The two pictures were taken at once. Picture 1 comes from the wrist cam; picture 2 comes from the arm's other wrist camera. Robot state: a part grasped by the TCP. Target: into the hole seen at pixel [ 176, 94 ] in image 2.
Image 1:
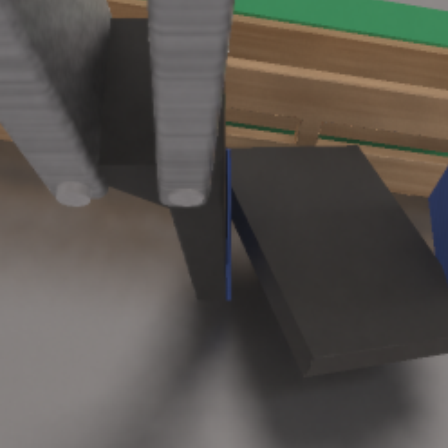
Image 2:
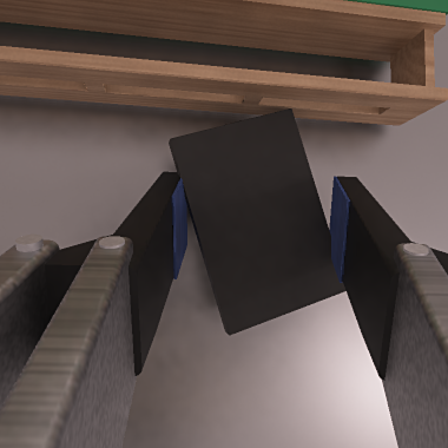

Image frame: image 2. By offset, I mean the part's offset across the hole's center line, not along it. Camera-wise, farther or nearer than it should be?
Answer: Farther
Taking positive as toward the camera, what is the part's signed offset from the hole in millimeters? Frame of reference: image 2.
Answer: -4 mm
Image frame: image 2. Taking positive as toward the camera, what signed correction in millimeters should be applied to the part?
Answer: +4 mm
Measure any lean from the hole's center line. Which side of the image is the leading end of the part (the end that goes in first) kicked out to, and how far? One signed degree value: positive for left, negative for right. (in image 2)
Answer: 18.9°
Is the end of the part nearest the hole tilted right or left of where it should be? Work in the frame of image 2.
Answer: left
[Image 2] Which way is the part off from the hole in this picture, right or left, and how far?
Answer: Right, 17 mm
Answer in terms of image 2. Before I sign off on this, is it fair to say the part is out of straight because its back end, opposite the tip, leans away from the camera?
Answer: Yes
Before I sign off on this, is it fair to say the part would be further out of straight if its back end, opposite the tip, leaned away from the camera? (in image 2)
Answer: Yes
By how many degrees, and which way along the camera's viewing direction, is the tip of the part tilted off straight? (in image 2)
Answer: 3.6° toward the camera
